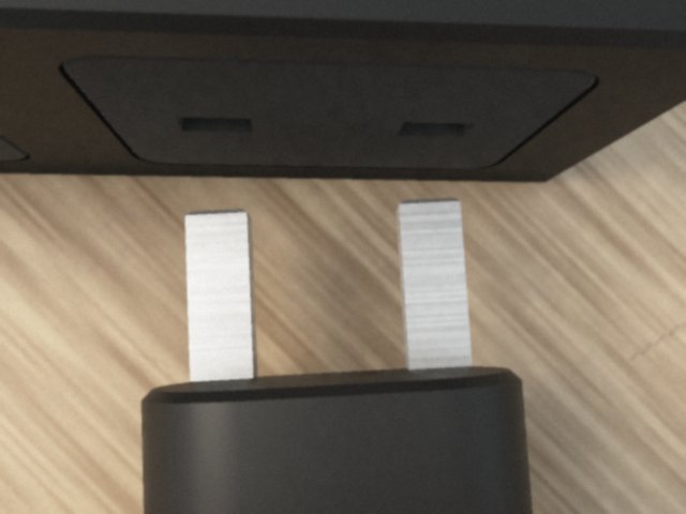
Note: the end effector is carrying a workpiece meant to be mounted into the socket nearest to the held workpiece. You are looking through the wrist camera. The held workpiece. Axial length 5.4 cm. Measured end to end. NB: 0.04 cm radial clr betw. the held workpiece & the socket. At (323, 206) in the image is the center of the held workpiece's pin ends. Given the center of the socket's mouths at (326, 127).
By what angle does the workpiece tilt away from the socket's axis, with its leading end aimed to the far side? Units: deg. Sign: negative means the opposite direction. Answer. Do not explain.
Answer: 0
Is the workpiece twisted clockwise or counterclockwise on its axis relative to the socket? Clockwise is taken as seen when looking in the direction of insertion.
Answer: Counterclockwise
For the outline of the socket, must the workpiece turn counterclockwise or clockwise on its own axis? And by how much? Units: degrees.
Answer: Clockwise, 4°
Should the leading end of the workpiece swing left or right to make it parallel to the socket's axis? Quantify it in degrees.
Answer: Right, 3°
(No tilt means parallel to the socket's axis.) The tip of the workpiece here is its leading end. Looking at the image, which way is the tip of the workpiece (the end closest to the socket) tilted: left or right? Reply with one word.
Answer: left
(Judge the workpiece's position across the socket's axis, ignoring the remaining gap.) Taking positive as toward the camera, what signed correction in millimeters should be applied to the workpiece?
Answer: +5 mm
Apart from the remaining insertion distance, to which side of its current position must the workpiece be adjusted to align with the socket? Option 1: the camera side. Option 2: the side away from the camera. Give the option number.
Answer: 1
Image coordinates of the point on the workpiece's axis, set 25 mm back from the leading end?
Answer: (335, 448)
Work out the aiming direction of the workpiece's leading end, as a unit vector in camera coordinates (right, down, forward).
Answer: [-0.05, -0.99, 0.11]
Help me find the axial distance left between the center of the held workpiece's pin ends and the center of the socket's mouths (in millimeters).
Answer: 7 mm
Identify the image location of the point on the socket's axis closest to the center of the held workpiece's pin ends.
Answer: (326, 198)
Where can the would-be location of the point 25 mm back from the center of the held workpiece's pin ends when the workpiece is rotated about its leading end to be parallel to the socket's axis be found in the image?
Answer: (322, 448)
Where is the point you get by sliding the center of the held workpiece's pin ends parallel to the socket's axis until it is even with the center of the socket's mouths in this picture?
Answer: (323, 140)
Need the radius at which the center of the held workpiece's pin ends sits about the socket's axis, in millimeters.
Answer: 5 mm
